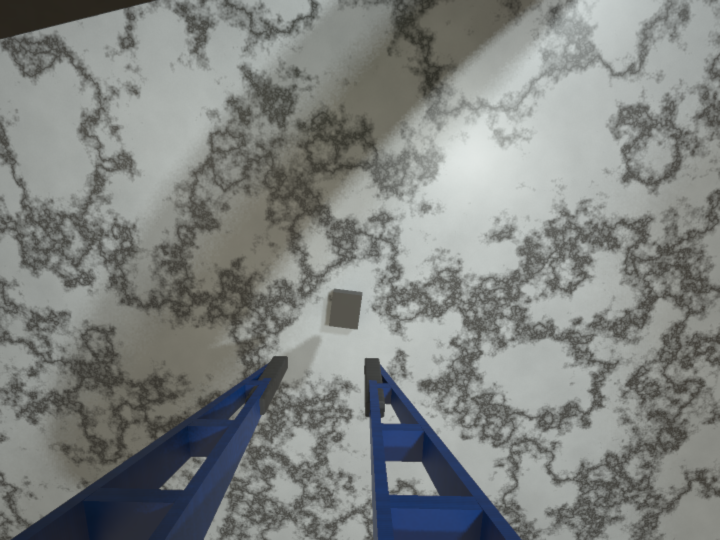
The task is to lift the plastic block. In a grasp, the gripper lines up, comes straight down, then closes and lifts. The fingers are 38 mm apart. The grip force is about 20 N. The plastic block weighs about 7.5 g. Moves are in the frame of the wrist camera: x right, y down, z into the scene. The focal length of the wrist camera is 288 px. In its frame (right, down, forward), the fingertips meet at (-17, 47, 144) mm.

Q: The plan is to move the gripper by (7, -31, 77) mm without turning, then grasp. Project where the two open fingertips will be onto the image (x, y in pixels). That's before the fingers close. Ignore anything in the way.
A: (322, 289) and (371, 290)

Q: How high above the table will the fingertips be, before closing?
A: 21 mm

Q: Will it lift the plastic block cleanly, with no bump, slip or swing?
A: No
